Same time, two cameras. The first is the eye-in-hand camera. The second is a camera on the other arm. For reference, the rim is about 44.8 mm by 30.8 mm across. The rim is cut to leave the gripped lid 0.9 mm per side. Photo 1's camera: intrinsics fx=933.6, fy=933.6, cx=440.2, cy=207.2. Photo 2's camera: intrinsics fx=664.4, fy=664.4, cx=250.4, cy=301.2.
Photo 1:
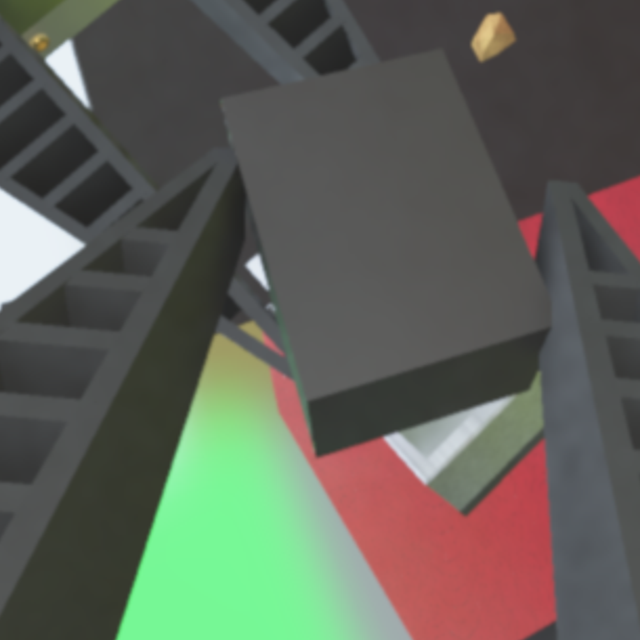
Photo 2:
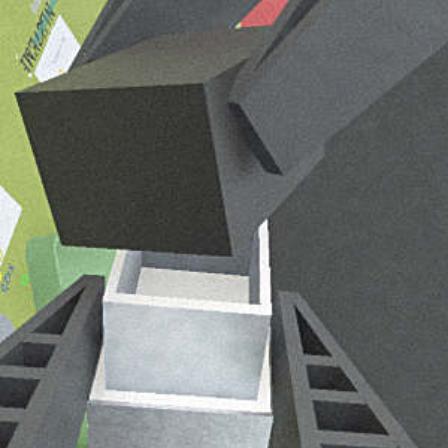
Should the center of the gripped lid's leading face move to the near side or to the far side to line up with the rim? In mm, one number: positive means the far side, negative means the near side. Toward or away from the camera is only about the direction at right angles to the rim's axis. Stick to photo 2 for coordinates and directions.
-4

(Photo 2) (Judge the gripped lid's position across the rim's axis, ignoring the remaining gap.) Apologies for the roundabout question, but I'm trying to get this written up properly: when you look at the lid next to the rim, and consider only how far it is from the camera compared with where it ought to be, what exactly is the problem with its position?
It's too far from the camera

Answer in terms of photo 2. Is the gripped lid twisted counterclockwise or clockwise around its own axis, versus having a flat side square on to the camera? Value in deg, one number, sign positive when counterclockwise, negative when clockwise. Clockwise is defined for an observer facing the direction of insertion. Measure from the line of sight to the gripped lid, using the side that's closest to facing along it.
-30

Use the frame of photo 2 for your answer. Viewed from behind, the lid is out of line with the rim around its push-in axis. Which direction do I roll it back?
Counterclockwise

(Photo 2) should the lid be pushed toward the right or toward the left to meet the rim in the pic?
toward the left

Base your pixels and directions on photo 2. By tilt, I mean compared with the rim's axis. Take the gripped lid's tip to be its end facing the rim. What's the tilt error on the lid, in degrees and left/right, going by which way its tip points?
14° right

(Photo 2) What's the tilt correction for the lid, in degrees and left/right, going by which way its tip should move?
14° left

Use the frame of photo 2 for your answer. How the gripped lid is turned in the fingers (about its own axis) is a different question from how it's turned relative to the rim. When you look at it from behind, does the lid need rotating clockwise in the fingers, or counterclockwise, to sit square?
clockwise

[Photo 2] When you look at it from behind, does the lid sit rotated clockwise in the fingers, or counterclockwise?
counterclockwise

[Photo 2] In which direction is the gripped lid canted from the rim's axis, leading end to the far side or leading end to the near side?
near side

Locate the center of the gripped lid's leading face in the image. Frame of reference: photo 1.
x=378, y=288

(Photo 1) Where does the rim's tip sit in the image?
x=380, y=285

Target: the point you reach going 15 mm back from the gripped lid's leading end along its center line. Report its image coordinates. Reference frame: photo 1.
x=380, y=248

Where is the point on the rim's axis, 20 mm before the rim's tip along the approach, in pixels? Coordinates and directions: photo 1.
x=349, y=241

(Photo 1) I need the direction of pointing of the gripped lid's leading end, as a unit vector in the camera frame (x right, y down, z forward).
[-0.07, 0.49, 0.87]

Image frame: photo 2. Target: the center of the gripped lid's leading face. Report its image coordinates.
x=204, y=197

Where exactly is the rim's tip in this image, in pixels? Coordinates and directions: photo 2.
x=195, y=241

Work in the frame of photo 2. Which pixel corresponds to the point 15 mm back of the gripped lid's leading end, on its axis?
x=191, y=126

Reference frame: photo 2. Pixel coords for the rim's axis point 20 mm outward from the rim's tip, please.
x=201, y=153

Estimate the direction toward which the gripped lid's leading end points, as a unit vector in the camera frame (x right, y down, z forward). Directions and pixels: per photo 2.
[0.14, 0.86, 0.49]

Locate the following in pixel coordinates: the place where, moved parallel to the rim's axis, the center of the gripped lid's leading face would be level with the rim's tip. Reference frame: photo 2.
x=202, y=231

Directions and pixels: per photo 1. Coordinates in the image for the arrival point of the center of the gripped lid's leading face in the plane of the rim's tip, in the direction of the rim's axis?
x=390, y=304
